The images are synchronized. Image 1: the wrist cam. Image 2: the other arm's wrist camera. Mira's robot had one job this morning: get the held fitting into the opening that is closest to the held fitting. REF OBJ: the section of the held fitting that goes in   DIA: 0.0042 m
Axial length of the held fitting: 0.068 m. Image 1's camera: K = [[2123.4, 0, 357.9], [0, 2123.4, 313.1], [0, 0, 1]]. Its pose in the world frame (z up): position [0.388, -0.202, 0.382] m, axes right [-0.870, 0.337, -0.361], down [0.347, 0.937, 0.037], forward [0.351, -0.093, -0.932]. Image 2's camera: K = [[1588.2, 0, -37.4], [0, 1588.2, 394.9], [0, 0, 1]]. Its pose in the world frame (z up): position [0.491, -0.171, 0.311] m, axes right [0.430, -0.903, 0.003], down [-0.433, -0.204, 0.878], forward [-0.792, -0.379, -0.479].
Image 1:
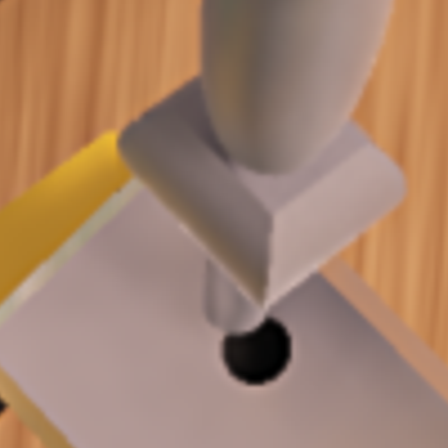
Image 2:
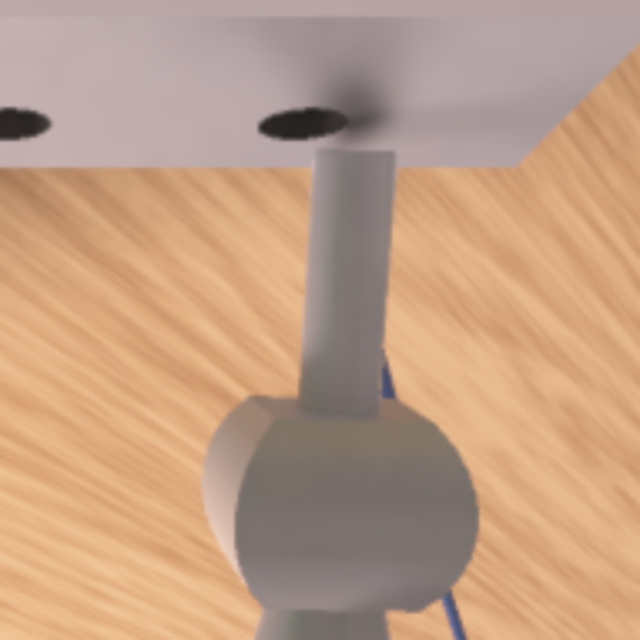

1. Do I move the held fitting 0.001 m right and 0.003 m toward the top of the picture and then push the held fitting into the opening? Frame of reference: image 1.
Not yet. That move goes the wrong way. Swing the held fitting's back end 16° left and 13° toward the bottom of the picture, pivoting on its tip. Move the held fitting 0.001 m right and 0.003 m toward the bottom of the picture. Then push it straight in.
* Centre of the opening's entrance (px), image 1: (256, 349)
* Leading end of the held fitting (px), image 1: (234, 303)
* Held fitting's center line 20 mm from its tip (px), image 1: (264, 154)
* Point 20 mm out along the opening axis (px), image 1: (181, 291)
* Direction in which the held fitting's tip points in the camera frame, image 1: [-0.13, 0.40, 0.91]
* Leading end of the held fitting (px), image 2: (355, 149)
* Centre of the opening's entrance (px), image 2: (302, 124)
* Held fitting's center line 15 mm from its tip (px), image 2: (336, 438)
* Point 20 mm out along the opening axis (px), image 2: (320, 519)
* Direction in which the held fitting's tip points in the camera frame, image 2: [0.03, -0.98, -0.17]
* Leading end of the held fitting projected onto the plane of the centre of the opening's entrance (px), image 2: (354, 131)
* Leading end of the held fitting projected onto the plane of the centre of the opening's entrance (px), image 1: (237, 306)
